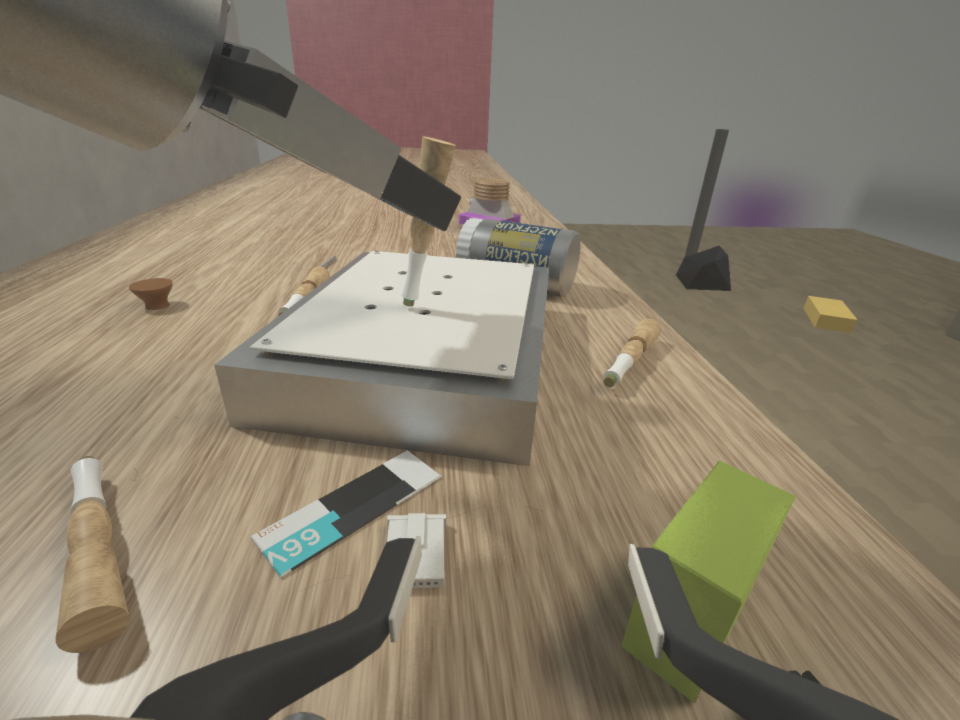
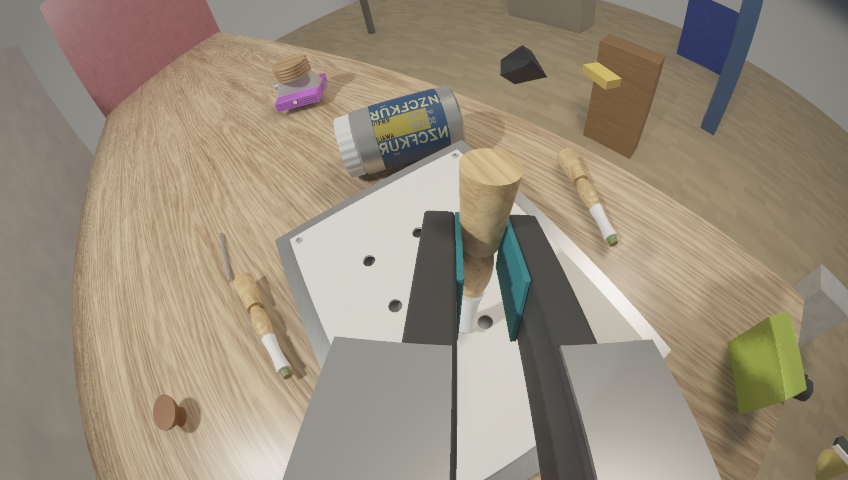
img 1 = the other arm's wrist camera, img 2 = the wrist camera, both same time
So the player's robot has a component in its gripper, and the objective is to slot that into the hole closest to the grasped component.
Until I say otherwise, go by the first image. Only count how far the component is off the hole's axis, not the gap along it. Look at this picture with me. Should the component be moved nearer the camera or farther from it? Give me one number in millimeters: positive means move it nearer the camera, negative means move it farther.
+5.1 mm
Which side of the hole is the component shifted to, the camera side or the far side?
The far side, 5.1 mm.
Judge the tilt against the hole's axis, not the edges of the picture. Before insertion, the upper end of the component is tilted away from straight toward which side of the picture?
Right
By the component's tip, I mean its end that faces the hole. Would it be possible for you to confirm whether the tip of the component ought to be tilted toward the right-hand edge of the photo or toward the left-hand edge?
It ought to be tilted toward the right-hand edge.
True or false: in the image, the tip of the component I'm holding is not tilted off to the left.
False
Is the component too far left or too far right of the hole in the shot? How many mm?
Left, 8.9 mm
